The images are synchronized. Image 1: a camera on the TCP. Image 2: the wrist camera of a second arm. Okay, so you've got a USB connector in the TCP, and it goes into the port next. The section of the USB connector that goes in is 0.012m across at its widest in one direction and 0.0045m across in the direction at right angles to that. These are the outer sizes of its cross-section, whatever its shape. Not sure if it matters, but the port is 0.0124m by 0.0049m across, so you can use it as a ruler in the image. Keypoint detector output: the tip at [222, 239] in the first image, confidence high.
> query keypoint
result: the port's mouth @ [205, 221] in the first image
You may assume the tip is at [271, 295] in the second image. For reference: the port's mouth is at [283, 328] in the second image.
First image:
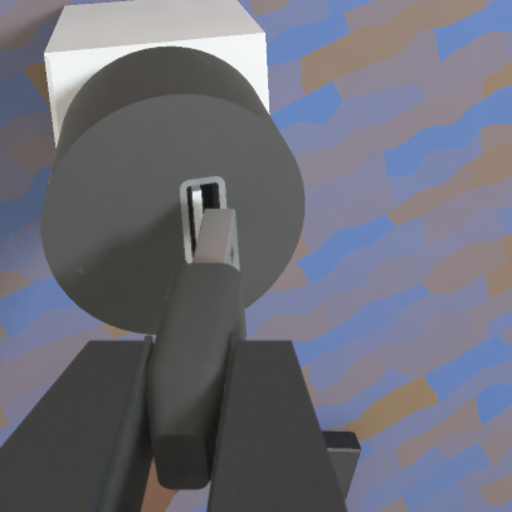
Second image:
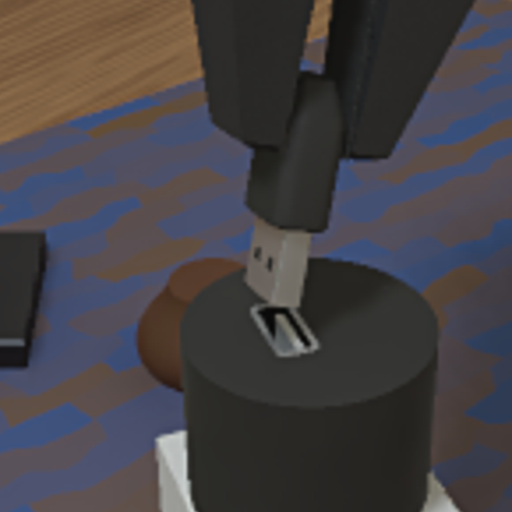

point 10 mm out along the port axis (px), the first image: [212, 253]
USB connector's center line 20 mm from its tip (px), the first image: [201, 354]
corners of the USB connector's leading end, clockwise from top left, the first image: [204, 207], [235, 207], [240, 270], [210, 270]
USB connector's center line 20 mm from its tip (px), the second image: [293, 166]
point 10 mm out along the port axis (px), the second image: [283, 273]
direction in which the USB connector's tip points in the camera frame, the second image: [-0.18, 0.95, 0.26]
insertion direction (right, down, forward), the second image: [-0.03, 0.83, 0.56]
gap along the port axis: 6.3 mm
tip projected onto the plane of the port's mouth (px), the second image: [271, 329]
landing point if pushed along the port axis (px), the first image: [217, 220]
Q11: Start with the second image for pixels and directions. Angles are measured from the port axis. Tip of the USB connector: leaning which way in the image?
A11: Left
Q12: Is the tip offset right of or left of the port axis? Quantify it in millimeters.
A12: 1.8 mm left
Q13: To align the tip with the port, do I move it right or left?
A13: right
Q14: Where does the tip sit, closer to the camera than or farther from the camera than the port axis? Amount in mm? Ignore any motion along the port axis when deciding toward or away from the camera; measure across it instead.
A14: 0.5 mm closer
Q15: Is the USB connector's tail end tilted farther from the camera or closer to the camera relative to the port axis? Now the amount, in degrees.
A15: 18° farther
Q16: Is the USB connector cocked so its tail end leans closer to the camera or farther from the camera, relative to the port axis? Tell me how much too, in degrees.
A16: 18° farther
